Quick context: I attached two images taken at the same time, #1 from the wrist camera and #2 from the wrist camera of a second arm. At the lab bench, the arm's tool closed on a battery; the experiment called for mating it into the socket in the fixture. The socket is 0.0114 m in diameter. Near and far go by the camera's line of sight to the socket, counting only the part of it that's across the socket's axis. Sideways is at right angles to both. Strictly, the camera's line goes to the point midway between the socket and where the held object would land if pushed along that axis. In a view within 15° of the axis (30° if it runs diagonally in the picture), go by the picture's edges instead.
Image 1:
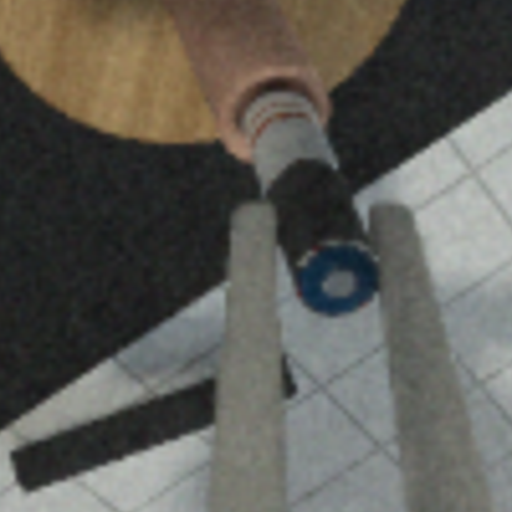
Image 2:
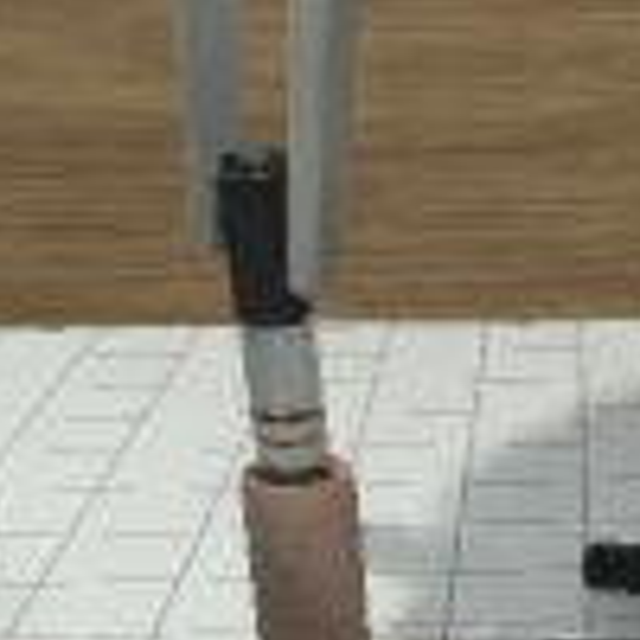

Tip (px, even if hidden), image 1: (279, 124)
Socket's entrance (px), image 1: (274, 115)
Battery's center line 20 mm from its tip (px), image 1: (303, 187)
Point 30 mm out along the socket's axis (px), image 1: (333, 240)
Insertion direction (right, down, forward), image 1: [-0.24, -0.60, 0.76]
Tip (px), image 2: (293, 453)
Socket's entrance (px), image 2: (297, 471)
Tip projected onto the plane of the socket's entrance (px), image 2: (295, 471)
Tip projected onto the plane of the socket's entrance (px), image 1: (274, 114)

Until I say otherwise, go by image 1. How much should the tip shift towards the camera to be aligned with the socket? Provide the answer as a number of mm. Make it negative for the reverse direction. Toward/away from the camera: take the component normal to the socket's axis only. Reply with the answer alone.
-0.3

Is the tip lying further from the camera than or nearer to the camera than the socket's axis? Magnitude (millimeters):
0.3 mm nearer

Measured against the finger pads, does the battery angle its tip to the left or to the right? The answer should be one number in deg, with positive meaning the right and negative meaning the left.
-8

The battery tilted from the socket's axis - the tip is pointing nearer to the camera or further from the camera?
Further

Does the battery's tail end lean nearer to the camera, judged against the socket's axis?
Yes

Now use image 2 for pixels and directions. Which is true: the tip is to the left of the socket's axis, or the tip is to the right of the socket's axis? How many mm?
0.2 mm left

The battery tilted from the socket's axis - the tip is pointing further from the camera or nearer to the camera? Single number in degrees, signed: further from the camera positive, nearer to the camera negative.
10

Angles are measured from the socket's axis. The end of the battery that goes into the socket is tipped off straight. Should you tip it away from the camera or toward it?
toward
